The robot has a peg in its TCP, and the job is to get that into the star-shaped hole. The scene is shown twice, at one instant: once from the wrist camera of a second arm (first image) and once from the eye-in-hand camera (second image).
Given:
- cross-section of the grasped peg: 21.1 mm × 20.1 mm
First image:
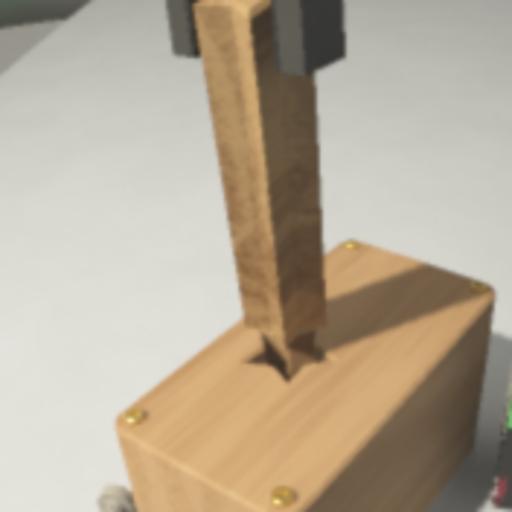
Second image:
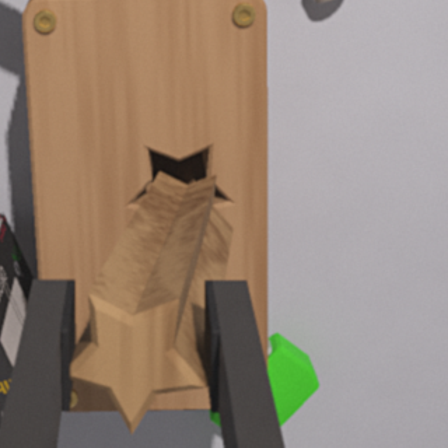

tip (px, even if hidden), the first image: (286, 319)
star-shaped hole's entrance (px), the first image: (288, 350)
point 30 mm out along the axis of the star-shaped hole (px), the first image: (283, 253)
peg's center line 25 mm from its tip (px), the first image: (279, 251)
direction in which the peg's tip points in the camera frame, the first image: [0.08, 0.61, 0.79]
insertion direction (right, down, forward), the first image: [0.06, 0.78, 0.62]
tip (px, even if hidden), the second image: (187, 210)
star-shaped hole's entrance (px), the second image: (179, 189)
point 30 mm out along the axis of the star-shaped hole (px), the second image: (185, 247)
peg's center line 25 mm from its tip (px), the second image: (177, 238)
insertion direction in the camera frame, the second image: [0.02, -0.25, 0.97]
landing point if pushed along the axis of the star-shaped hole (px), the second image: (186, 195)
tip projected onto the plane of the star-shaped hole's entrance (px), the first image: (288, 345)

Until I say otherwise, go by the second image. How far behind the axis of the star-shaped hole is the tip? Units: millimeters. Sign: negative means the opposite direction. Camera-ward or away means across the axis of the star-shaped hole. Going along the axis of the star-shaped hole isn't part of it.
2

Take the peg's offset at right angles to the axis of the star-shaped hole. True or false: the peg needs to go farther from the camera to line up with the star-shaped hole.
False

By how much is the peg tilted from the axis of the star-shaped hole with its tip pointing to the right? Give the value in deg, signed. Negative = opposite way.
6

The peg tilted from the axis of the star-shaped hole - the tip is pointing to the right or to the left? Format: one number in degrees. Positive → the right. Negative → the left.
6

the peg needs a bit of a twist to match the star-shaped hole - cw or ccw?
ccw

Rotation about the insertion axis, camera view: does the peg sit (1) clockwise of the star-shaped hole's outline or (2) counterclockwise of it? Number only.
1

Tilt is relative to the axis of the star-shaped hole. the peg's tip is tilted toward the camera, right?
no

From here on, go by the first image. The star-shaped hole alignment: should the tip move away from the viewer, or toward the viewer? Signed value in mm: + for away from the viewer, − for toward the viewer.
-2

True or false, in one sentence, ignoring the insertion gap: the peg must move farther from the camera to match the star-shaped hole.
False, it must not move farther from the camera.
